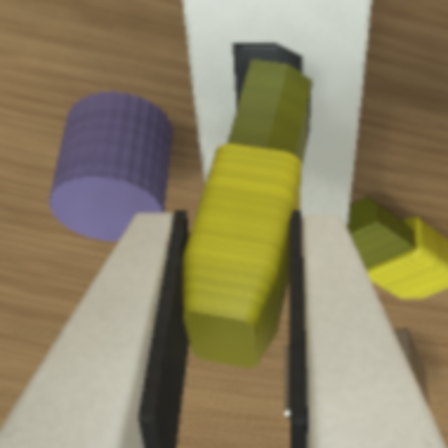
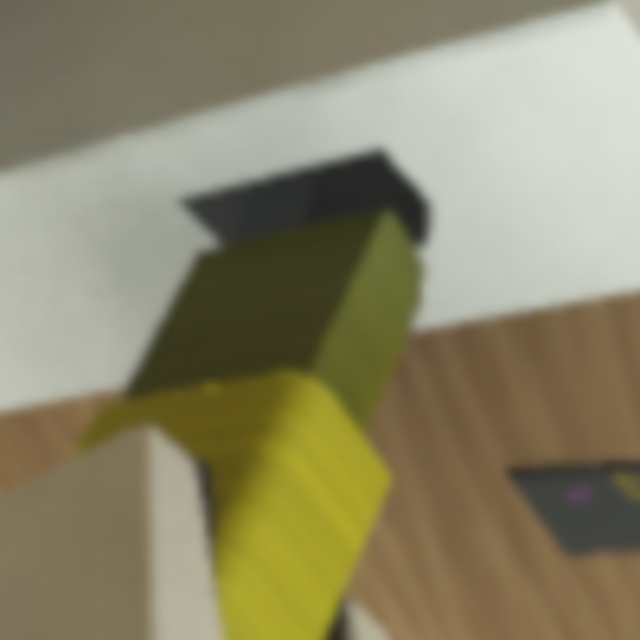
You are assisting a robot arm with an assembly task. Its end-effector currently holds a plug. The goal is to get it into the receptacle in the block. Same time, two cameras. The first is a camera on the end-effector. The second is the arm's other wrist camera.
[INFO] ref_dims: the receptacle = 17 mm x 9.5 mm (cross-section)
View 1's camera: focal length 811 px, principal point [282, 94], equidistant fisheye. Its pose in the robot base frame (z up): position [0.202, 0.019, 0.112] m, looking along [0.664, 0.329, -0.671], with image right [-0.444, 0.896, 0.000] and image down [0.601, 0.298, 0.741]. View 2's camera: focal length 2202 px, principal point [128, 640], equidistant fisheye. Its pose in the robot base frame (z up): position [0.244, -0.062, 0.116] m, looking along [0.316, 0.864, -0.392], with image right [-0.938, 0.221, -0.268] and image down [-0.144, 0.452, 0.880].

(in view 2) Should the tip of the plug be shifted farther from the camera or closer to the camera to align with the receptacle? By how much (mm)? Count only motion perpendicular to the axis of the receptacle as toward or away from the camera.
1.5 mm closer
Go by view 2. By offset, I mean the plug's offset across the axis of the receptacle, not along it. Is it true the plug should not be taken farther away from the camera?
Yes
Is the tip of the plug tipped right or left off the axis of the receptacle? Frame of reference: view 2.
right
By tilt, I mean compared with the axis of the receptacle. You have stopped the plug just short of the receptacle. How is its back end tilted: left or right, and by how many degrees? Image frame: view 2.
Left, 7.6°
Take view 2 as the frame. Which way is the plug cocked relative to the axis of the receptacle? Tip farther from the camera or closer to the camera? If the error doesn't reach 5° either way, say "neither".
farther
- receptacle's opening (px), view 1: [268, 84]
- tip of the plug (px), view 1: [282, 100]
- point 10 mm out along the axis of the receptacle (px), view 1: [267, 135]
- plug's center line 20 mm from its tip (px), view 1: [254, 211]
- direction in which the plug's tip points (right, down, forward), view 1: [0.18, -0.73, 0.66]
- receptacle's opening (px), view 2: [317, 218]
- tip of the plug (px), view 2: [323, 272]
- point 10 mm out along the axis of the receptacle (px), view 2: [283, 335]
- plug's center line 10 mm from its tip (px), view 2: [273, 375]
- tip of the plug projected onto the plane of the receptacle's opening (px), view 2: [333, 235]
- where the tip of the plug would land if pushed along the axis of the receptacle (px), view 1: [282, 84]
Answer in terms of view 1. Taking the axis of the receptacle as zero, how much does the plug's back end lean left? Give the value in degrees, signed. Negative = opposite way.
+10.6
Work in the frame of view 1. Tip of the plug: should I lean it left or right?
Left.
